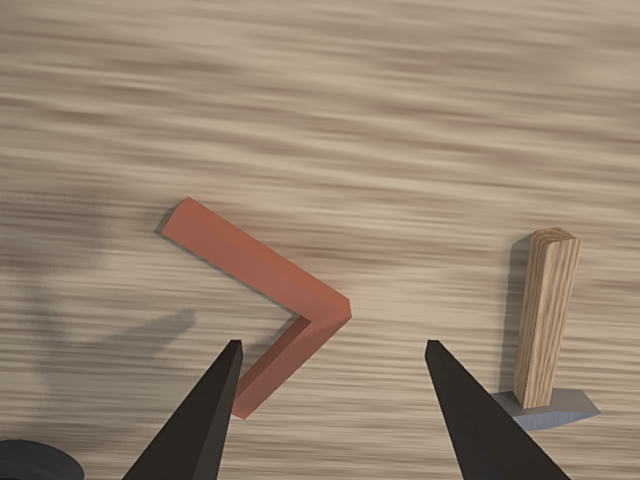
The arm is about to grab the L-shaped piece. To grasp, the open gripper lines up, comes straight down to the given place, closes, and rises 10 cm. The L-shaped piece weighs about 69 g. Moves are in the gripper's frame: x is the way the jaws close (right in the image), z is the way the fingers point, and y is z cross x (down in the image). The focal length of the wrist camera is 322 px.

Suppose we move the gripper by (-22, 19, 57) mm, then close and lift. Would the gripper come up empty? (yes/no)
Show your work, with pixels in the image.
Open fingertips: (228, 304) and (362, 304)
Their height above the table: 5 mm
Way in: clear.
The fingers overlap it by 14 mm from their tips.
Width at the pads: 40 mm
Once gripped, the pads press on it about 20° from head-on.
Weight: about 69 g
Center of mass: (271, 319), 36 mm horizontally from the middle of where it's gripped
The pads can hold that.
Answer: no

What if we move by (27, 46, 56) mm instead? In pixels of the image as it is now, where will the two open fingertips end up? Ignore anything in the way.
(303, 335) and (429, 335)

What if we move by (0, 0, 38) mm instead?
(255, 298) and (406, 299)

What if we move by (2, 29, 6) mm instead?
(253, 379) and (417, 379)

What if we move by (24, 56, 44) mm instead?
(298, 359) and (428, 359)

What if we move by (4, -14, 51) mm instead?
(263, 266) and (410, 266)

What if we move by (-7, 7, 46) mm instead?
(246, 299) and (390, 299)

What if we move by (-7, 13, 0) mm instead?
(230, 366) and (407, 366)

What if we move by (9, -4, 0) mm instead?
(259, 340) and (445, 340)
